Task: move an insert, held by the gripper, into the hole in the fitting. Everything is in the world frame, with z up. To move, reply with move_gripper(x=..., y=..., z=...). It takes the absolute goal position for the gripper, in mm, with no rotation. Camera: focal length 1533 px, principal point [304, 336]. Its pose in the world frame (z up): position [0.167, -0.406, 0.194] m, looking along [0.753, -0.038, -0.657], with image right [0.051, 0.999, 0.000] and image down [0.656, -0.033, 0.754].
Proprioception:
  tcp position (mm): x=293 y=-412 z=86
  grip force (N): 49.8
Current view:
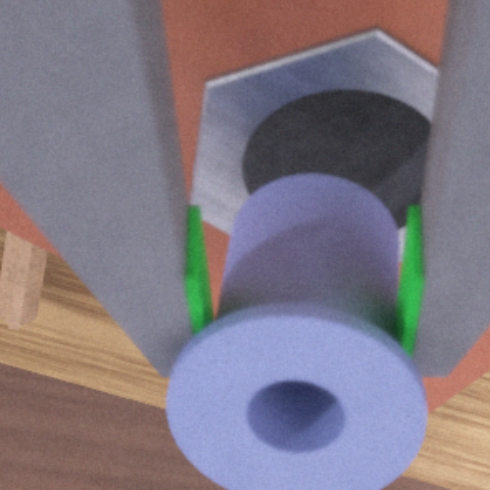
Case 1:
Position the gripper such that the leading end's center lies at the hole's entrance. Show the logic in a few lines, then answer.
Now at x=293 y=-412 z=86
Move by x=-4 y=4 z=-8
x: 293 - 4 = 289
y: -412 + 4 = -408
z: 86 - 8 = 78
Answer: move_gripper(x=289, y=-408, z=78)
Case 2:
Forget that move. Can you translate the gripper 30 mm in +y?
move_gripper(x=293, y=-382, z=86)
